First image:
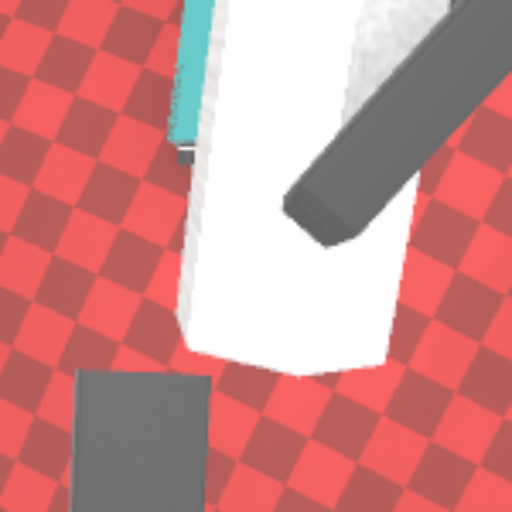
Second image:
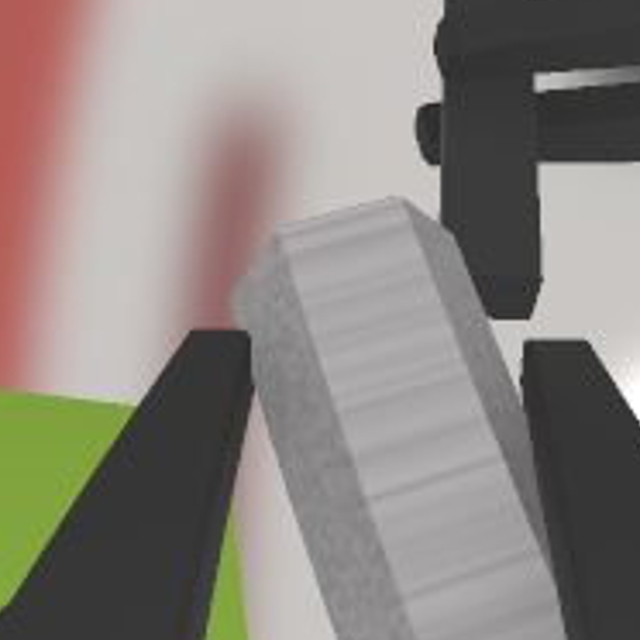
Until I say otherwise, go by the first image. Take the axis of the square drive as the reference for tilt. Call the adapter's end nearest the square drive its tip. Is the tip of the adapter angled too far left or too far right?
Too far left
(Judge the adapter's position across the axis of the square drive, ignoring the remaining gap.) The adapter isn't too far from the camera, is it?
Yes, it is.
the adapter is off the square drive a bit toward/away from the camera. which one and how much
away, 15.8 mm
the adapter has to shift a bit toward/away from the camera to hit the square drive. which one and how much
toward, 15.8 mm
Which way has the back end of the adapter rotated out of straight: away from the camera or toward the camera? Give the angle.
Toward the camera, 19.3°
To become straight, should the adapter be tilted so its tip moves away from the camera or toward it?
It should be tilted so its tip moves toward the camera.
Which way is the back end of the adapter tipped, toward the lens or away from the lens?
Toward the lens
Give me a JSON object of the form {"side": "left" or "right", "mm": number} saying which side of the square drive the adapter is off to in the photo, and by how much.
{"side": "right", "mm": 10.9}
